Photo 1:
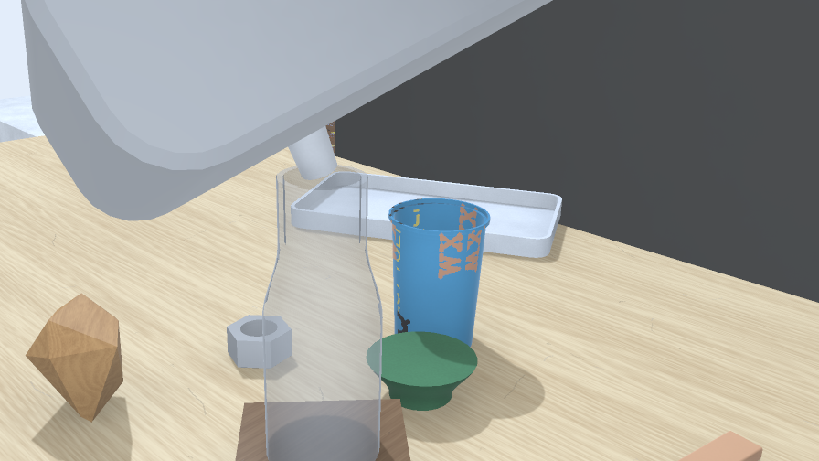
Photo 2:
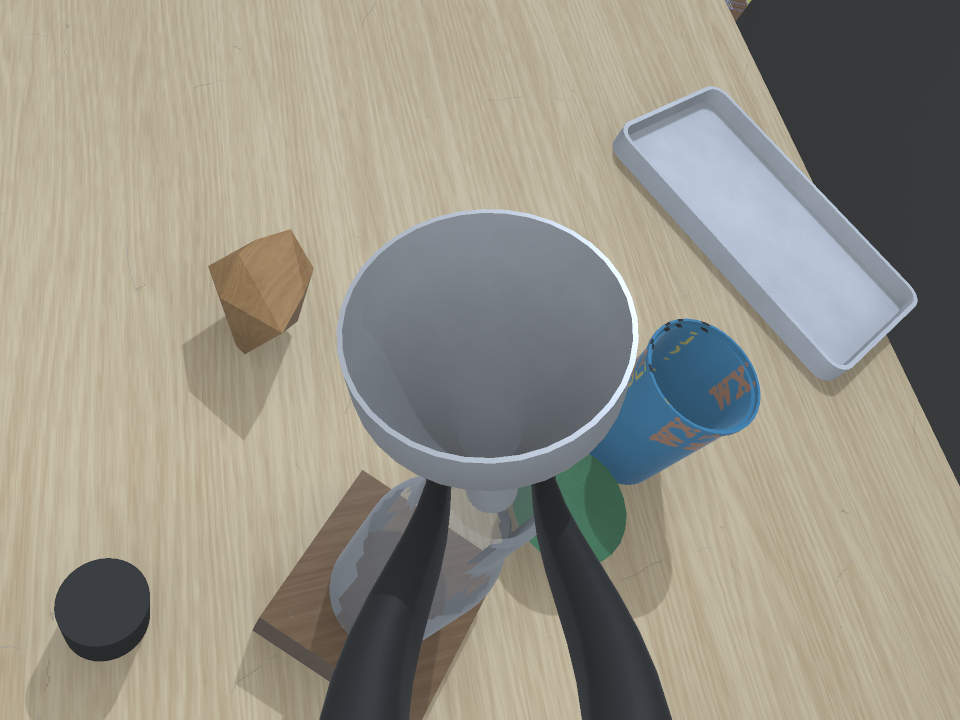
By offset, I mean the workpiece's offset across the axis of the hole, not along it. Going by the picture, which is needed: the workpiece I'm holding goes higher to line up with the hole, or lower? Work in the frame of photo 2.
higher
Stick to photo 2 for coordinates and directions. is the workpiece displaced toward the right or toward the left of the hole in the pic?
toward the left
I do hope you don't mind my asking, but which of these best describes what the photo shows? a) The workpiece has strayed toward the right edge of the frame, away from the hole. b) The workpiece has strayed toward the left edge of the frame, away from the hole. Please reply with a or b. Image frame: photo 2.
b
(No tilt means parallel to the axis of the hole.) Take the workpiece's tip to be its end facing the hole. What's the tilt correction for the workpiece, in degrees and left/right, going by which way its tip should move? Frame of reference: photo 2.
21° left
